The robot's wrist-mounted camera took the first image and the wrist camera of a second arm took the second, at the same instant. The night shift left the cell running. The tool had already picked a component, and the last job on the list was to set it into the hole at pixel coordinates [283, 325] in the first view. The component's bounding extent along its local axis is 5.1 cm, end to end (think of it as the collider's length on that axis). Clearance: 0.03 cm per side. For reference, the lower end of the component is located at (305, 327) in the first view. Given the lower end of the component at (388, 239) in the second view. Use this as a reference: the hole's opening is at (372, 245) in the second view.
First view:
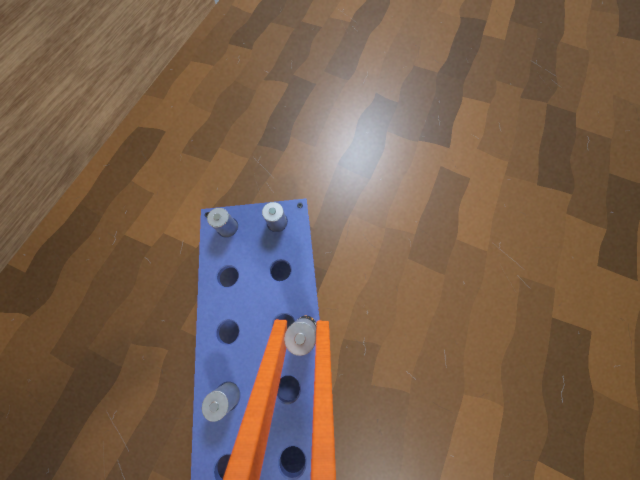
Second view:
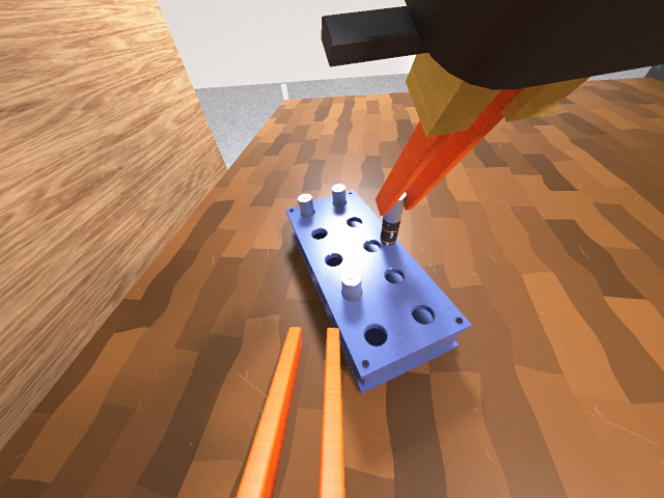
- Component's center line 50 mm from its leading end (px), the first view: (300, 338)
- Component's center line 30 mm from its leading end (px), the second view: (392, 214)
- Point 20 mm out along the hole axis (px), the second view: (372, 228)
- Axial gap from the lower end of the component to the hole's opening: 3 mm
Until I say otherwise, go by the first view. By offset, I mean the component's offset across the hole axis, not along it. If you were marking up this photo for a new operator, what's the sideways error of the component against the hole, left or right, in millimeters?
Right, 15 mm
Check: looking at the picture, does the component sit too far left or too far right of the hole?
Too far right
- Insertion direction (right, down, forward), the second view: [0.09, 0.69, 0.72]
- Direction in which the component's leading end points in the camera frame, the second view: [0.06, 0.64, 0.77]
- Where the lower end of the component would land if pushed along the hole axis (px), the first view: (306, 326)
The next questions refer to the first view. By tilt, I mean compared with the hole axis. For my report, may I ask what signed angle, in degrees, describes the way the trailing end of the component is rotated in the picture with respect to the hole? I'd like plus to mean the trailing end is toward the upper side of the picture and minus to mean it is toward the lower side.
-4.5°
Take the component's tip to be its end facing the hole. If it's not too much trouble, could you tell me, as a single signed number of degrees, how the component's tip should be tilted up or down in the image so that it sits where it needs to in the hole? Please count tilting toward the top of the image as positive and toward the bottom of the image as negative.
-4.5°
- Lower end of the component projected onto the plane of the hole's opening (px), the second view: (387, 242)
